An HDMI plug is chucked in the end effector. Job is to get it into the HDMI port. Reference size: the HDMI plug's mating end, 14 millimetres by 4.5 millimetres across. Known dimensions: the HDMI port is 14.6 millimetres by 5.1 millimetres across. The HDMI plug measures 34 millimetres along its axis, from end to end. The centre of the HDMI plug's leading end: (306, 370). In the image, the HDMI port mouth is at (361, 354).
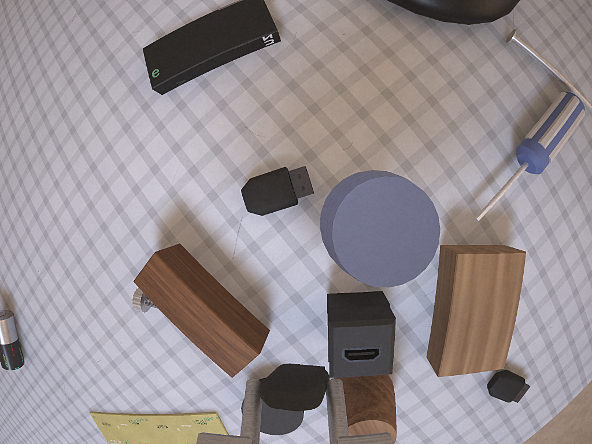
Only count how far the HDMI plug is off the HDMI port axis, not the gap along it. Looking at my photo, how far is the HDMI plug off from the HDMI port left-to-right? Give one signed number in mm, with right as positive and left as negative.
-22 mm
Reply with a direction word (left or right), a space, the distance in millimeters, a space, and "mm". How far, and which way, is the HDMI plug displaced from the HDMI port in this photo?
left 22 mm
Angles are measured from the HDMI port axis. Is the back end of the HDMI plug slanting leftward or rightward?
It slants leftward.
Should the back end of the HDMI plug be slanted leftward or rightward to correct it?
It should be slanted rightward.
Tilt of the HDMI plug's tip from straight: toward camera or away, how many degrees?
Away, 16°
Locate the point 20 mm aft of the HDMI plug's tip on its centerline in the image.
(295, 386)
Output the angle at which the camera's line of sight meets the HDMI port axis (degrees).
30
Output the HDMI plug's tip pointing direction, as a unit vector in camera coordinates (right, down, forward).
[0.21, 0.19, 0.96]
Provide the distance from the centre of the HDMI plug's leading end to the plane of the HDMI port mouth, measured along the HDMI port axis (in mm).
13
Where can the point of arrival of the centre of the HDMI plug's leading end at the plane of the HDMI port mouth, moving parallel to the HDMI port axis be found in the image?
(308, 354)
